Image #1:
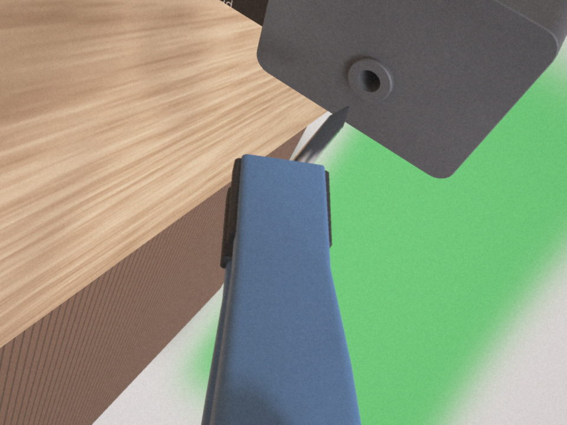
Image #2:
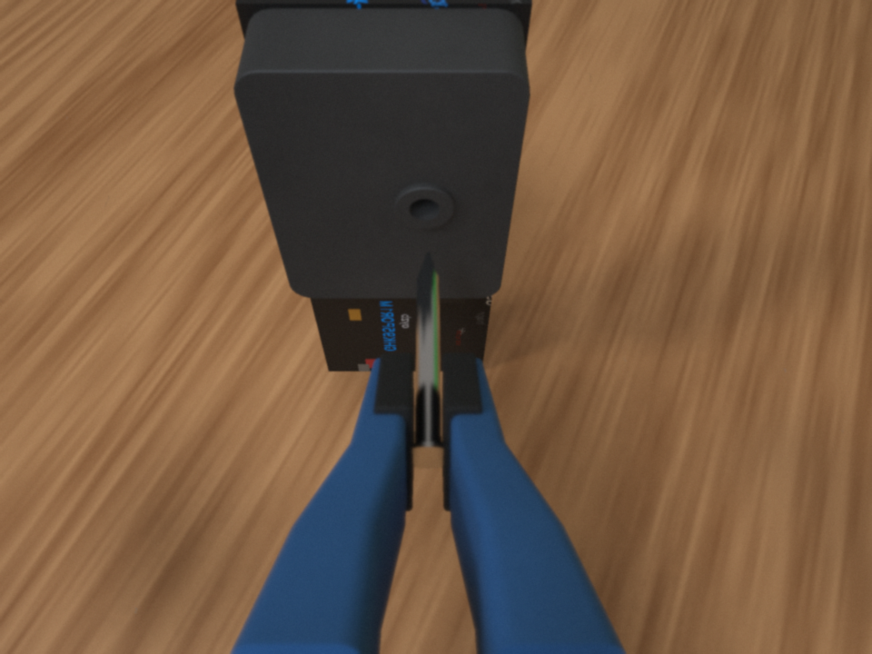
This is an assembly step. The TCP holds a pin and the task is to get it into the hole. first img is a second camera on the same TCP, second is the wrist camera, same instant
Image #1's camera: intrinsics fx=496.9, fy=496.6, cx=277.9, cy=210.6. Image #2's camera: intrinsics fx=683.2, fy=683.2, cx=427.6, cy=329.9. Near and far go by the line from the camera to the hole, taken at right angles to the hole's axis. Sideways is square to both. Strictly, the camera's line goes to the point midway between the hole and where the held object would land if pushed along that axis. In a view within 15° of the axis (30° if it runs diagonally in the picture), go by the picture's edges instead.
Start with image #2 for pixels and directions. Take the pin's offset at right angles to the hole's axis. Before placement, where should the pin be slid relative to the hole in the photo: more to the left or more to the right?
It should be slid more to the left.

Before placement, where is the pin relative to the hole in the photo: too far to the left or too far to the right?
It's too far to the right.
